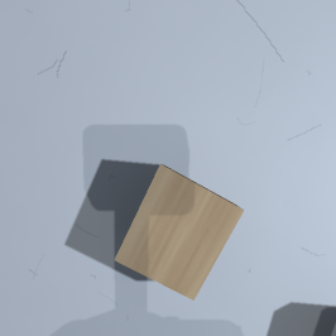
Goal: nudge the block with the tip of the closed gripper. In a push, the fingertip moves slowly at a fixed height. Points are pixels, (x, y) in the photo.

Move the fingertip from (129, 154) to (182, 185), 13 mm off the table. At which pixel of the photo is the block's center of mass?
(178, 230)

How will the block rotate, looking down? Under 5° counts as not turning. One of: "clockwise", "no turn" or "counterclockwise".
clockwise
